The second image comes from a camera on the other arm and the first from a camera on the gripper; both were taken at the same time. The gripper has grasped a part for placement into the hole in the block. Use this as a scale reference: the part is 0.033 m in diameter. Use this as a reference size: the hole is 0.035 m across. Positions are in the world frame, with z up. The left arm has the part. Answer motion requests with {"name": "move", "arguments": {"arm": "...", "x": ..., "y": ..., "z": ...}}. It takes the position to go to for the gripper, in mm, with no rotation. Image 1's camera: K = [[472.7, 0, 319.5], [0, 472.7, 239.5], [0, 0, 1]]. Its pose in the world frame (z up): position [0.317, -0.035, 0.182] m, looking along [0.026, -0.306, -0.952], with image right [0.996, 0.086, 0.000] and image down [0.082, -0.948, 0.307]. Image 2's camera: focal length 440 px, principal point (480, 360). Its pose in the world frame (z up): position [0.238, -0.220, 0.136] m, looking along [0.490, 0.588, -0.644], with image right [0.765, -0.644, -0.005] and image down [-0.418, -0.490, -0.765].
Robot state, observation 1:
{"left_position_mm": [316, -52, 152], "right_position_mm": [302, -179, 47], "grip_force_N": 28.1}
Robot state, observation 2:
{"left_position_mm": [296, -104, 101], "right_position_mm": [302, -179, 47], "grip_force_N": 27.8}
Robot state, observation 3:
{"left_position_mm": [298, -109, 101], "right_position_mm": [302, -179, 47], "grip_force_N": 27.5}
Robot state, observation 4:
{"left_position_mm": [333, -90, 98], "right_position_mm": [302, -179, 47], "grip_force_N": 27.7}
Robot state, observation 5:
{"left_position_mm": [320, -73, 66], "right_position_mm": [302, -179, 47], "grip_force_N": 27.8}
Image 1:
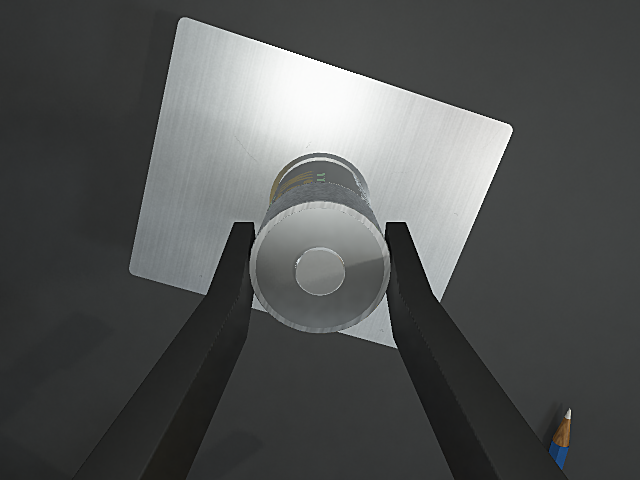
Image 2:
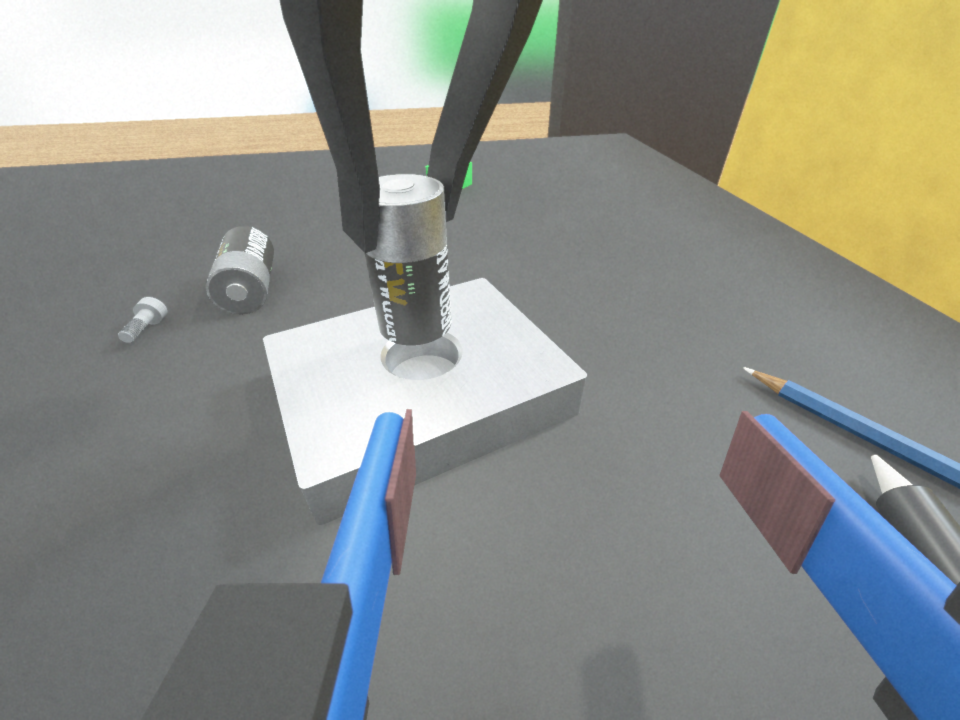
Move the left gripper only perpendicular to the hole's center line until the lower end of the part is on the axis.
{"name": "move", "arguments": {"arm": "left", "x": 320, "y": -75, "z": 66}}
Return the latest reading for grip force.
27.8 N
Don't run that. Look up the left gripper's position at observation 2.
[296, -104, 101]
